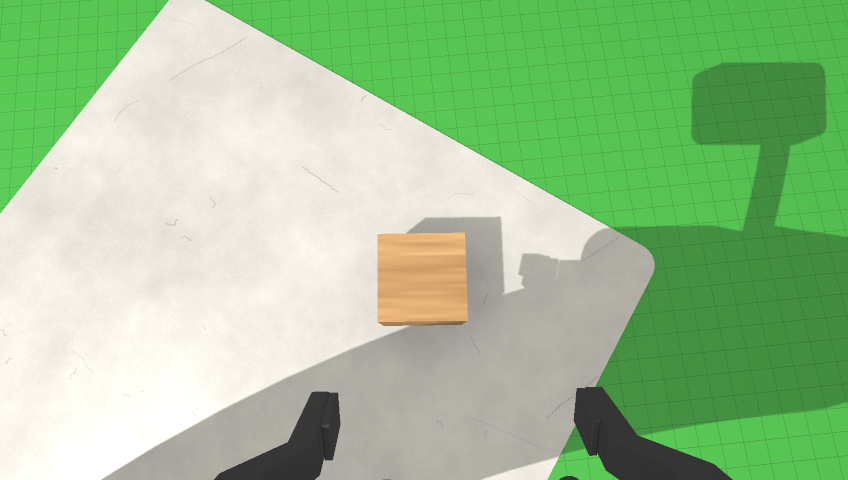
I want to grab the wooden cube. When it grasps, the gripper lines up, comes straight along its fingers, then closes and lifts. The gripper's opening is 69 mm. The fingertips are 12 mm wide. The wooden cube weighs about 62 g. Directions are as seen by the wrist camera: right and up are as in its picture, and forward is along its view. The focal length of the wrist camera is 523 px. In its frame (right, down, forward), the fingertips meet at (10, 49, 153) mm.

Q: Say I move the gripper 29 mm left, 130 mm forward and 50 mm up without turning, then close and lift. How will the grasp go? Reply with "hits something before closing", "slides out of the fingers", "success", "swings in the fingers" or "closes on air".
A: hits something before closing
